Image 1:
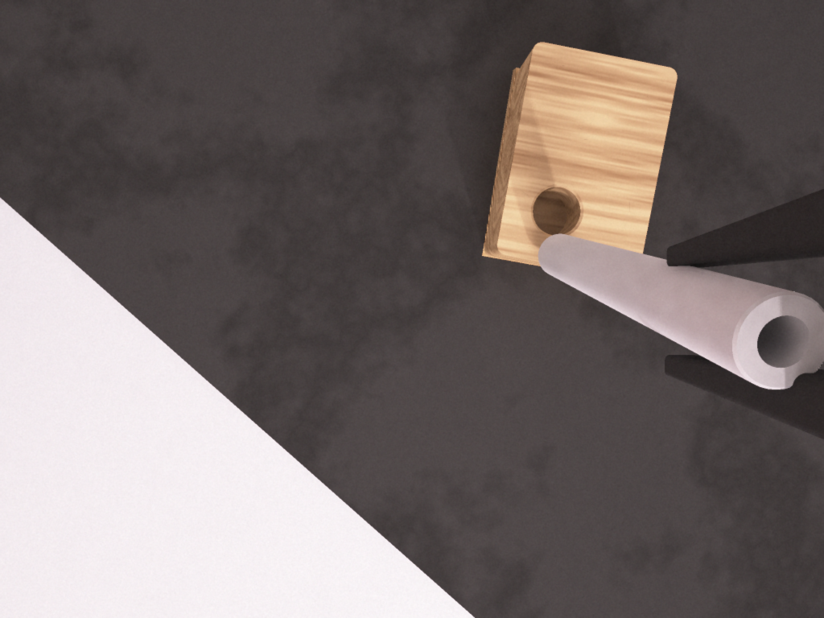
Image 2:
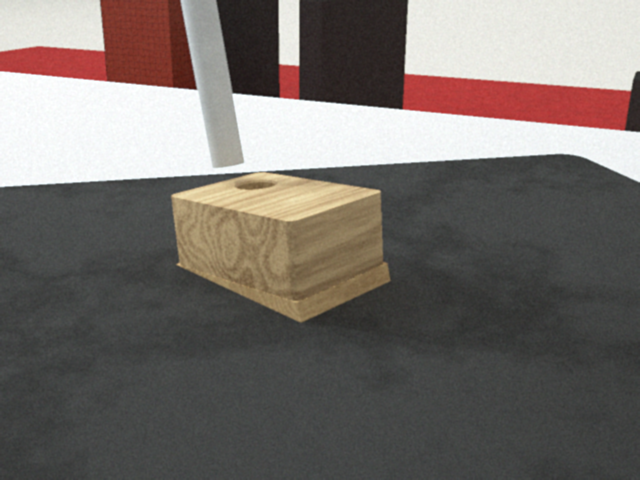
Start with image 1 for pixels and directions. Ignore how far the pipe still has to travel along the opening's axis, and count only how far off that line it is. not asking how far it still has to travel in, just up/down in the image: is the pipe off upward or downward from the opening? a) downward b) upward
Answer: a
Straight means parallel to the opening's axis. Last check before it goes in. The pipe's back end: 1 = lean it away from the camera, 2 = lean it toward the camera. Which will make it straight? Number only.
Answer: 1
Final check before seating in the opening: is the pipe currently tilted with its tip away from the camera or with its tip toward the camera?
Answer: It is tilted with its tip 2° away from the camera.
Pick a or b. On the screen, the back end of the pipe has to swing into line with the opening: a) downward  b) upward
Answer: b
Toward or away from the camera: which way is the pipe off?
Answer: Toward the camera
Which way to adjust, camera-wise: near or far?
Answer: Far.
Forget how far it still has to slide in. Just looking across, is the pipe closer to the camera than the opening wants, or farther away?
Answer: closer
